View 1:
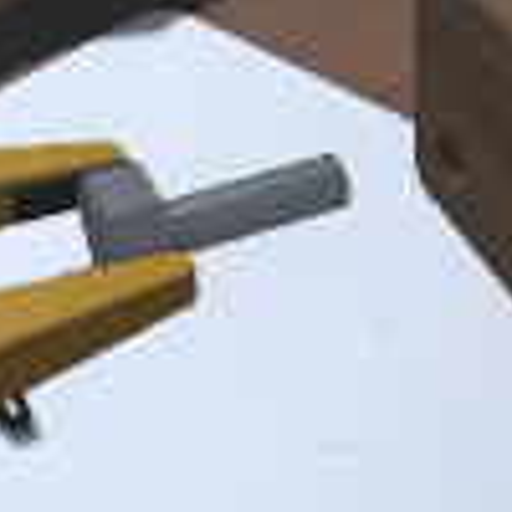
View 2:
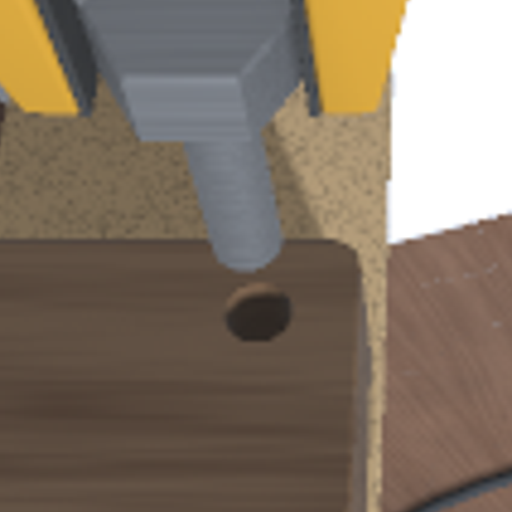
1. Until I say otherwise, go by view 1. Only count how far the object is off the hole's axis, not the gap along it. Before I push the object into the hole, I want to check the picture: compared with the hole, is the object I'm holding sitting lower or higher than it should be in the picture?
higher

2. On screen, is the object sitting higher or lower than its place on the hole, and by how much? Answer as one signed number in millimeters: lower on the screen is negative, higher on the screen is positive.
+1.7 mm

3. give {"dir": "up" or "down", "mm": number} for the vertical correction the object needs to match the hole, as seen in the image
{"dir": "down", "mm": 1.7}
